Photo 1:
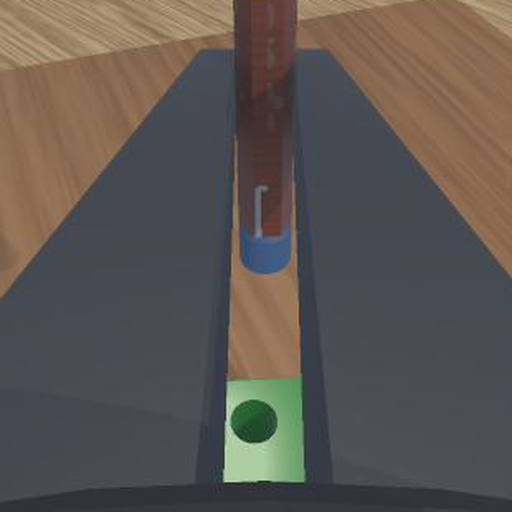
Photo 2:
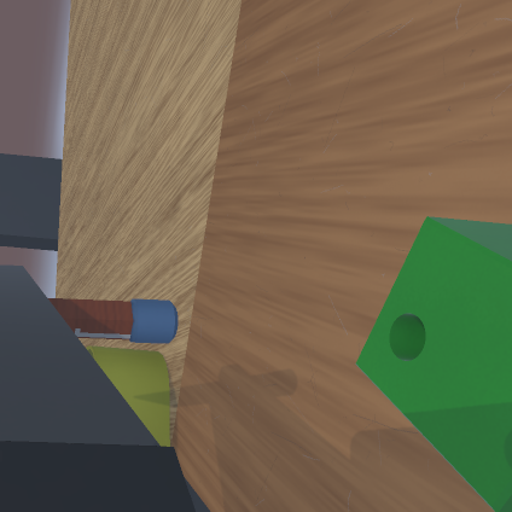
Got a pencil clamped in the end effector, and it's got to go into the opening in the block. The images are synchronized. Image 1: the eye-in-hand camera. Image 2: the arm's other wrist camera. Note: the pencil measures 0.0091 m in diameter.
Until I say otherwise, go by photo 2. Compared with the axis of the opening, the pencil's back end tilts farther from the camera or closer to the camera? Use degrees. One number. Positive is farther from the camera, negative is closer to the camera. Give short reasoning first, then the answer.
If it were straight, the pencil would be seen about 71° from end-on
It's seen about 71° from end-on
Its back end leans 71 - 71 = 0°
So: 0

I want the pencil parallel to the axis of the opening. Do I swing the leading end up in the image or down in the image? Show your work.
Leading end at (172, 322)
10 mm back along its center line: (124, 320)
If it were straight, that would be at (125, 318)
The difference has a component of 2.2 px down in the image
At about 4.79 px/mm, that's 2.2 / 4.79 = 0.5 mm
Its back end leans asin(0.5 / 10) = 3° that way, so its leading end points up in the image
So: Down

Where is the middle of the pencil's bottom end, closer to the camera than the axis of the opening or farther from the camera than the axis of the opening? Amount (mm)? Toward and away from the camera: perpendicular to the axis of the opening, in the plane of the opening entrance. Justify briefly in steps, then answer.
Photo 2: leading end at (172, 322), opening at (406, 337)
Photo 1: leading end at (265, 258), opening at (254, 421)
Let g be the gap along the axis, d the offset away from photo 2's camera, and s the offset downward in photo 2
s ≈ 1.1 mm
In photo 2 it looks 39.8 mm out along the axis: 0.79 g + 0.62 d = 39.8
In photo 1 it looks 0.2 mm across the axis (right is positive): -0.6 d - 0.8 s = 0.2
Solving: g = 51.8 mm, d = -1.8 mm
So: 1.8 mm closer
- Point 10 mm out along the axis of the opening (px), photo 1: (255, 392)
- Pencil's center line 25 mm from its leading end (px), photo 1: (265, 149)
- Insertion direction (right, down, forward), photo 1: [-0.04, 0.84, 0.54]
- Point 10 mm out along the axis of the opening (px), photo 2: (361, 333)
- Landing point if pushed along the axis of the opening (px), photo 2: (413, 342)
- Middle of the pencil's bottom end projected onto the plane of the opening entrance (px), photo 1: (254, 430)
